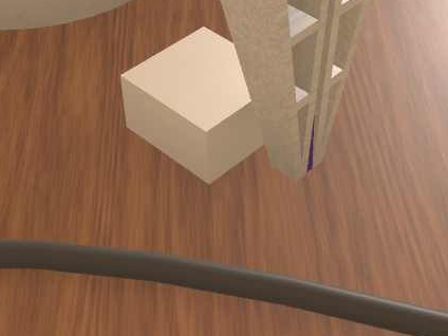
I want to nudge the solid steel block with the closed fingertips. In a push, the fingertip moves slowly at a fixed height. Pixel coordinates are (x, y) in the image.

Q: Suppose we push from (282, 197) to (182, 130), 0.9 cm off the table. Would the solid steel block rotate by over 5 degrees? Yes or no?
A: Yes
